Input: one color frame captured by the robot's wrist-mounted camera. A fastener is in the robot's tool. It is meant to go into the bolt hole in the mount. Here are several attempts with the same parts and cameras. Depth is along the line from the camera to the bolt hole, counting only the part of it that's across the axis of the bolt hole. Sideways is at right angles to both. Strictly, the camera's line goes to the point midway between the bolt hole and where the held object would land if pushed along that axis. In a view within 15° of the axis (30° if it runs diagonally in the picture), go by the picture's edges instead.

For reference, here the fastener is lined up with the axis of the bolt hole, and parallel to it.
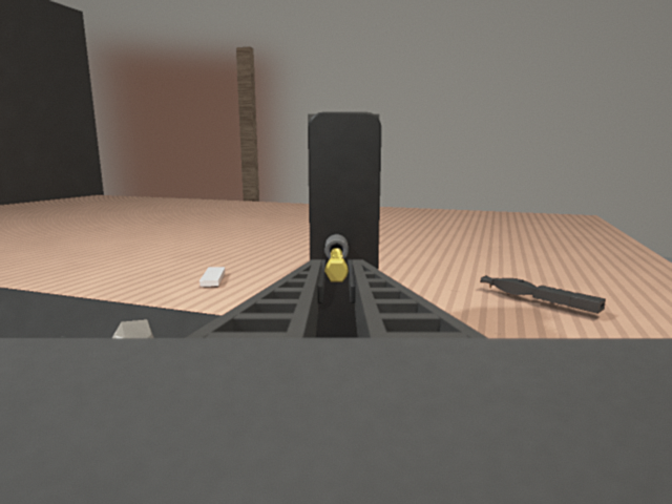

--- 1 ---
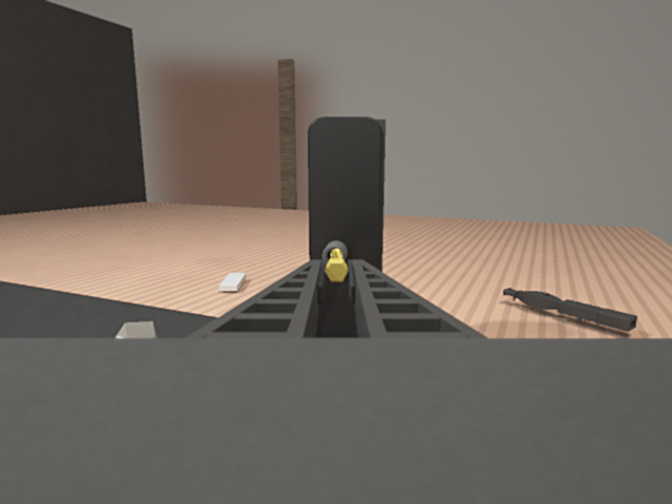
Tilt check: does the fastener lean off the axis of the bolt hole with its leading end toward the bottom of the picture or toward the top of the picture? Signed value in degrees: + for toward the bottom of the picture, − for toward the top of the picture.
-1
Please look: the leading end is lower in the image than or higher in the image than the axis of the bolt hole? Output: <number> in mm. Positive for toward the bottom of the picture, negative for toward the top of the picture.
-1.9
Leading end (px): (336, 254)

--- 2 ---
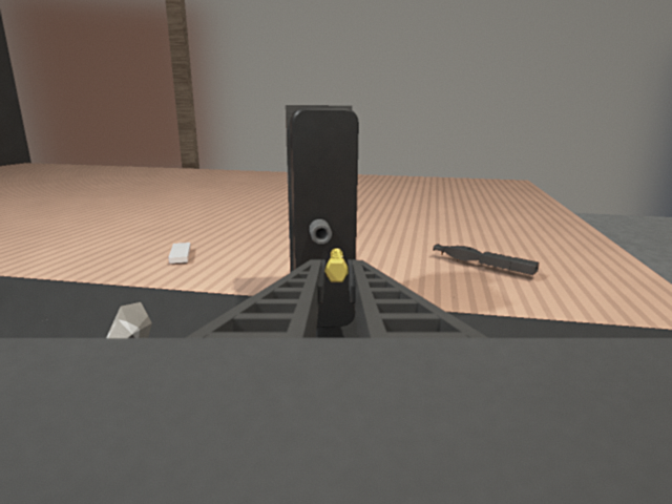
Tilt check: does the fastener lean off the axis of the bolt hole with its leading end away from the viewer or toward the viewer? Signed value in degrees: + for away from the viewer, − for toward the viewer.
7
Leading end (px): (336, 254)

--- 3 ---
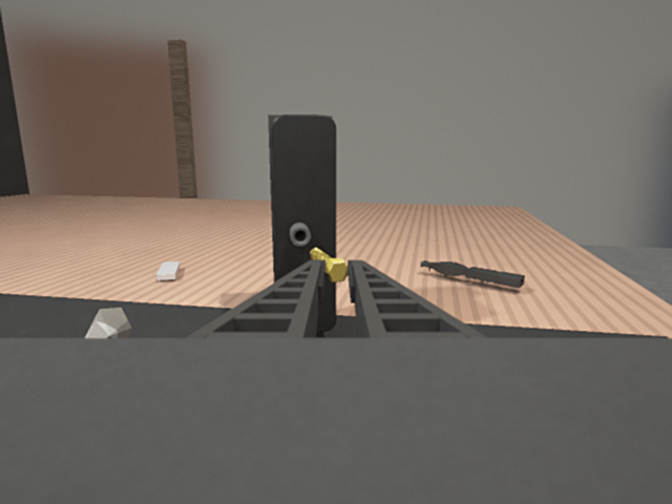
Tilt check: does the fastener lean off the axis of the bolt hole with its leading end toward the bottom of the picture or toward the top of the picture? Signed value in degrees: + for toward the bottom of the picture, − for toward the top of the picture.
-1
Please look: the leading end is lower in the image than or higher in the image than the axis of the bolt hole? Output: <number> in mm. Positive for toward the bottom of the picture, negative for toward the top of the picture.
0.5
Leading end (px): (315, 254)

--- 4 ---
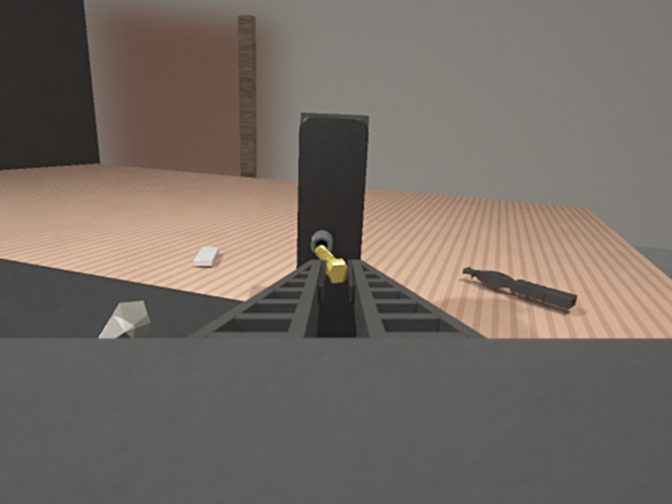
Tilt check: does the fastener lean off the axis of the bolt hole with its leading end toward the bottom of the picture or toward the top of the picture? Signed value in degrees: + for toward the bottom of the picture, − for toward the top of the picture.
-1
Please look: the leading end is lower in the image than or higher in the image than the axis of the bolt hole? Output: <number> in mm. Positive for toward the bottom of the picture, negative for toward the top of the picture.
-3.8
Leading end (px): (321, 251)

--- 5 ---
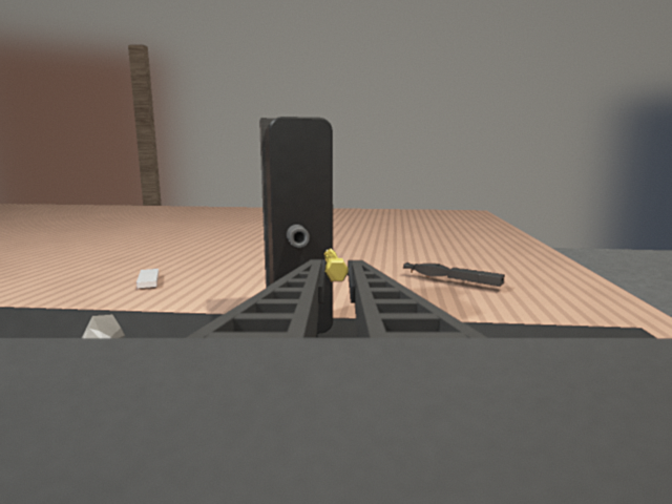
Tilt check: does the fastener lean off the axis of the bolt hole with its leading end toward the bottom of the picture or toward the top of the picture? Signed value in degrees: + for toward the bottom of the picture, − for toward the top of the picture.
0
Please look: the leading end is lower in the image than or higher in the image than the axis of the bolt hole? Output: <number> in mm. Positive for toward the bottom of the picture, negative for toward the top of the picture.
0.9
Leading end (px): (330, 254)

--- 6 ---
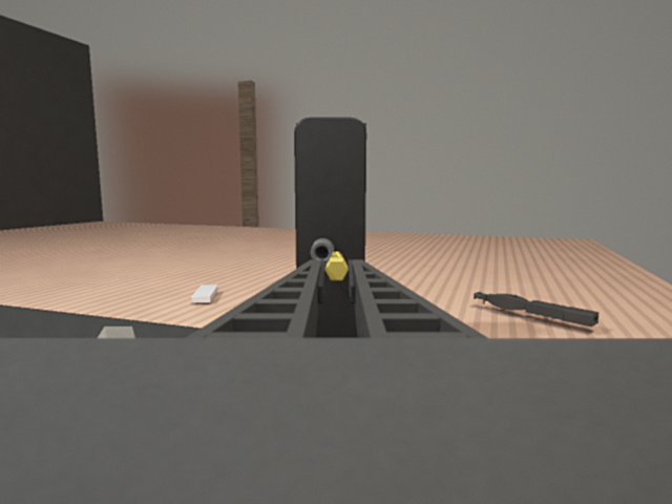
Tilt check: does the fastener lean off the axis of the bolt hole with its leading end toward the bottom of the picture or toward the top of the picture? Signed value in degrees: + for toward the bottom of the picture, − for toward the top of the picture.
0
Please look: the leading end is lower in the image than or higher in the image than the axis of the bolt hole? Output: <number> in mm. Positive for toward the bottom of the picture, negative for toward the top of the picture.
0.9
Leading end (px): (336, 257)

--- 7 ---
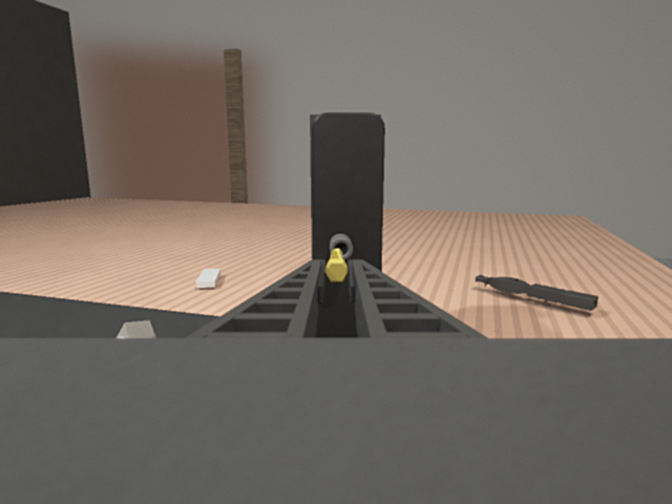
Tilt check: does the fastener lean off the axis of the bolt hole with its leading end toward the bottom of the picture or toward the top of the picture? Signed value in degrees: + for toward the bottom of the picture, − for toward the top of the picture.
0
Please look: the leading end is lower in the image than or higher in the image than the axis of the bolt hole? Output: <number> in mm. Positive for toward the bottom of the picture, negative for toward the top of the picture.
0.1
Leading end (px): (336, 254)
